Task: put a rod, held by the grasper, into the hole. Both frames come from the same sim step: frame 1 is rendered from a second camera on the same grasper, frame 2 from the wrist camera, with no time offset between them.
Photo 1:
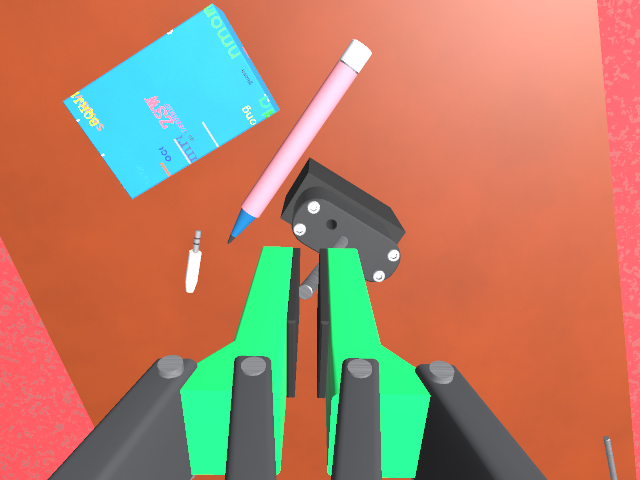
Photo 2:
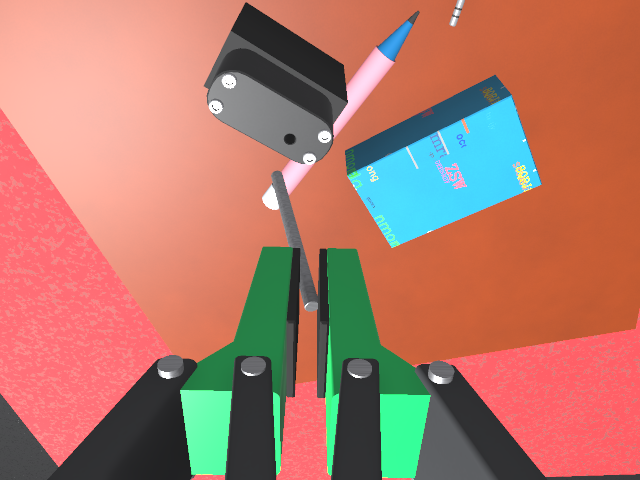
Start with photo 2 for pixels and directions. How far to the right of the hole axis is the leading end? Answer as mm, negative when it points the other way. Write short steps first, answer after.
Leading end at (276, 175), hole at (290, 139)
Gap along the axis ≈ 27.2 mm
Pushed straight in, it lands at (281, 141)
Its miss has a component of 8.4 px to the left
Scale that way ≈ 2.44 px/mm
Offset = 8.4 / 2.44 = 3.4 mm
So: -3.4
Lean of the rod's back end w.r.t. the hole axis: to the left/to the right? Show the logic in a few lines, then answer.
Leading end at (276, 175)
50 mm back along its center line: (302, 271)
If it were straight, that would be at (264, 263)
The difference has a component of 39.4 px to the right
At about 3.44 px/mm, that's 39.4 / 3.44 = 11.5 mm
Its back end leans asin(11.5 / 50) = 13° that way, so its leading end points to the left
So: Right
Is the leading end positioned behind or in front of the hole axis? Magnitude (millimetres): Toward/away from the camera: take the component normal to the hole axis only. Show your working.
Photo 2: leading end at (276, 175), hole at (290, 139)
Photo 1: leading end at (342, 241), hole at (331, 224)
Let g be the gap along the axis, d the offset away from photo 2's camera, and s the offset to the right in photo 2
s ≈ -3.4 mm
In photo 2 it looks 13.5 mm out along the axis: 0.45 g + 0.9 d + 0.02 s = 13.5
In photo 1 it looks 7.0 mm out along the axis: 0.28 g - 0.92 d - 0.26 s = 7.0
Solving: g = 27.0 mm, d = 1.6 mm
So: 1.6 mm behind
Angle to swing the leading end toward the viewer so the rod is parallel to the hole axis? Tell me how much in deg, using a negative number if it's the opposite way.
-3
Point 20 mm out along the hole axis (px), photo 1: (332, 238)
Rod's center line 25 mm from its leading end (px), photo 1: (331, 257)
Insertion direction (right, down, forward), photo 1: [-0.01, -0.31, 0.95]
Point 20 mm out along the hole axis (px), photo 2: (287, 163)
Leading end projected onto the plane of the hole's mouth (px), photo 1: (339, 222)
